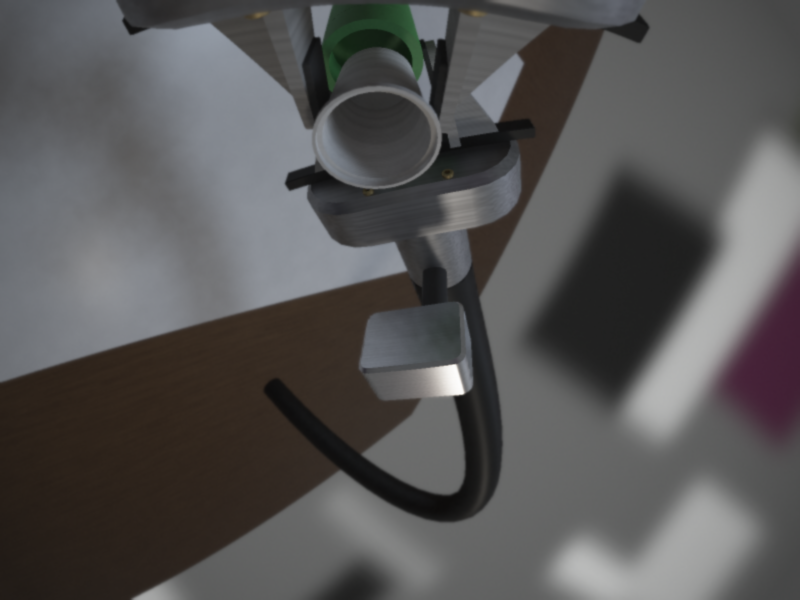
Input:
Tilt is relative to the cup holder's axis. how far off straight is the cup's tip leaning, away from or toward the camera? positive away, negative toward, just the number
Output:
+6°

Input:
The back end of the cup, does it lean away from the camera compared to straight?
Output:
No

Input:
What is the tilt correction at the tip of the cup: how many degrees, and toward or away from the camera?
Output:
6° toward the camera

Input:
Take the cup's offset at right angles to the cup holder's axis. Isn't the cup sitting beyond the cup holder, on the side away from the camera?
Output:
Yes

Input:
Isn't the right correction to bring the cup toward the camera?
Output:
Yes

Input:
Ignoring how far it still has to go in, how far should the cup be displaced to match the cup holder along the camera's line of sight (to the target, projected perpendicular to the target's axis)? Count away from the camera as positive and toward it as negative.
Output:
-2.3 mm

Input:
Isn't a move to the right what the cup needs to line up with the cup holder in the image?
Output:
No

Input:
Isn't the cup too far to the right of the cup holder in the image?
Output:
Yes
